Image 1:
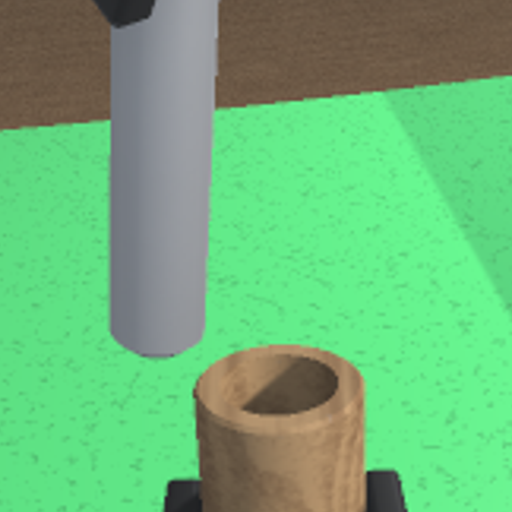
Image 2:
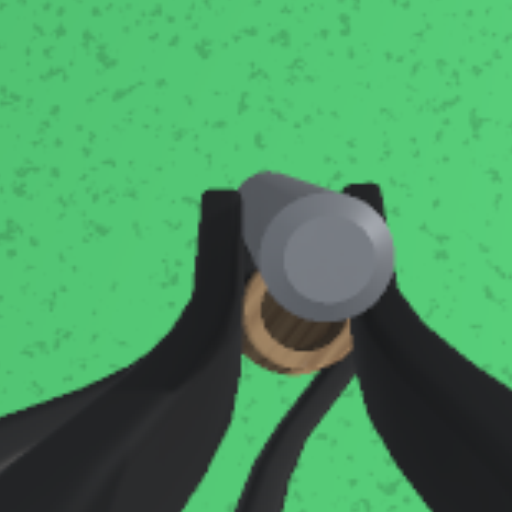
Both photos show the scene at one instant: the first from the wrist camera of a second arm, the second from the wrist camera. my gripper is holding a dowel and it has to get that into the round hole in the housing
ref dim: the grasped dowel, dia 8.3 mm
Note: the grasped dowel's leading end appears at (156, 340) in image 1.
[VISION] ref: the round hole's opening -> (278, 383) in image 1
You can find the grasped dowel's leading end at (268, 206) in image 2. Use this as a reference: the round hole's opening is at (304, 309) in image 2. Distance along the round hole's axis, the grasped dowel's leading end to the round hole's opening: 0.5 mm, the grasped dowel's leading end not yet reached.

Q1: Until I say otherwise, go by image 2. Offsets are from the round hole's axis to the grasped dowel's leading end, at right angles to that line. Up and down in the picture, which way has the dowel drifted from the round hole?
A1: Up
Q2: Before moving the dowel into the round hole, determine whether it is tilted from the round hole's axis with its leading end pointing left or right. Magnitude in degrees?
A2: left, 1.0 degrees
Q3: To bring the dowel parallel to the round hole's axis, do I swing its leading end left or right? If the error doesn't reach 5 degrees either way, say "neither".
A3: neither
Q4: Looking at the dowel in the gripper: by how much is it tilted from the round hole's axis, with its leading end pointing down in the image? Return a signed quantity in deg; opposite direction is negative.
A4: -8.1
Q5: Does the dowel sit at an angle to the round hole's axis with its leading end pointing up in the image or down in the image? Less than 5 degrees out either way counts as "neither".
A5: up
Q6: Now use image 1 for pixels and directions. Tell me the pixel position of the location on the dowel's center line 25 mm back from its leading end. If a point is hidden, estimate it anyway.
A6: (162, 81)
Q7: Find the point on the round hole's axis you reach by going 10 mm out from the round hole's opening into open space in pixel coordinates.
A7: (274, 277)
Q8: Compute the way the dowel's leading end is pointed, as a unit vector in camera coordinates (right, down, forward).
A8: [-0.04, 0.96, 0.29]
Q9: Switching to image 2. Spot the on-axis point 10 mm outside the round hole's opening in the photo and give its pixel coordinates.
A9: (310, 308)
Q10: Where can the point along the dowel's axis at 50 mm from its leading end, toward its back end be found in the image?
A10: (303, 236)
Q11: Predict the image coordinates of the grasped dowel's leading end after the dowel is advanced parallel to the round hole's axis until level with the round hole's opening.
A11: (268, 206)
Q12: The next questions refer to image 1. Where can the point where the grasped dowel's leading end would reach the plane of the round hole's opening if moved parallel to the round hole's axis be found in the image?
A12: (157, 345)
